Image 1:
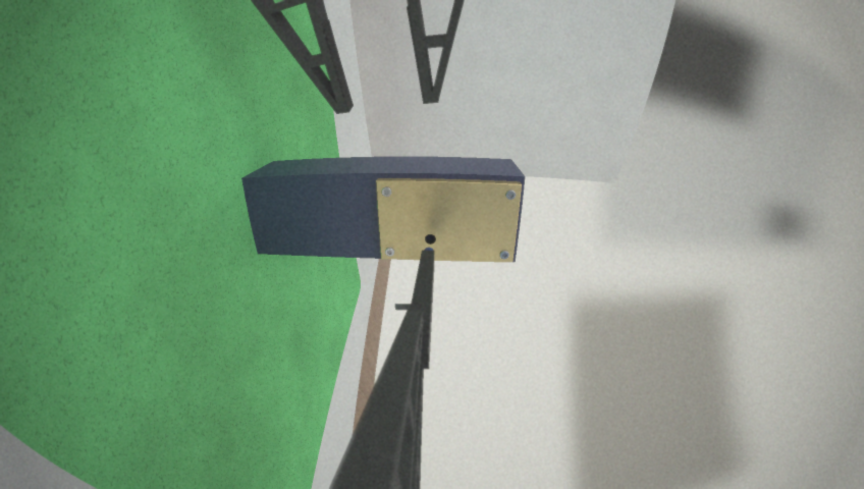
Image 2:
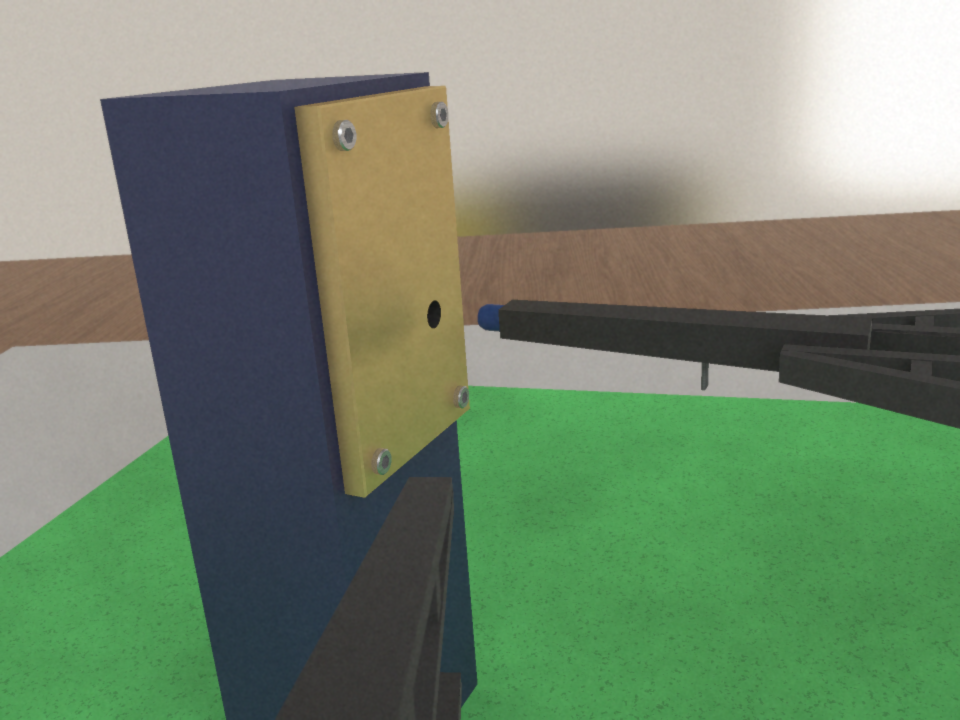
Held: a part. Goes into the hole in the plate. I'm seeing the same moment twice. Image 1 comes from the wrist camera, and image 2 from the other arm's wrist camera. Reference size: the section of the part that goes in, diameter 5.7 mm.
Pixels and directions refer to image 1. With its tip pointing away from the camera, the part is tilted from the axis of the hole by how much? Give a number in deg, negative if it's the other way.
0
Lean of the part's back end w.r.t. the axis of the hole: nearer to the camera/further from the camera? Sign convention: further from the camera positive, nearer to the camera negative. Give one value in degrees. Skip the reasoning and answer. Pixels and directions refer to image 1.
0
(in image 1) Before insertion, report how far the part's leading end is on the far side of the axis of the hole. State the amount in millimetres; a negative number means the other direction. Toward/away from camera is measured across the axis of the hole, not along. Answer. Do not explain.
+1.4
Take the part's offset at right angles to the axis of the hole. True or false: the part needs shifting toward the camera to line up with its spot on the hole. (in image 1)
True
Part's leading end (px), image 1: [429, 251]
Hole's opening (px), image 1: [430, 239]
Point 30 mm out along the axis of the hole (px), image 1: [426, 267]
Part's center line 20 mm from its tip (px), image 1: [426, 271]
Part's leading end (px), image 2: [482, 316]
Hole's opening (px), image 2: [434, 314]
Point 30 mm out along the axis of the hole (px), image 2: [564, 325]
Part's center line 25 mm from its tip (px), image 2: [594, 326]
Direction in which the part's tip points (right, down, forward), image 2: [-0.90, -0.10, 0.43]
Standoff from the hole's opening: 10.8 mm
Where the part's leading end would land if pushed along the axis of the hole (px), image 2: [437, 312]
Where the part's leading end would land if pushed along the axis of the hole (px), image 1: [430, 241]
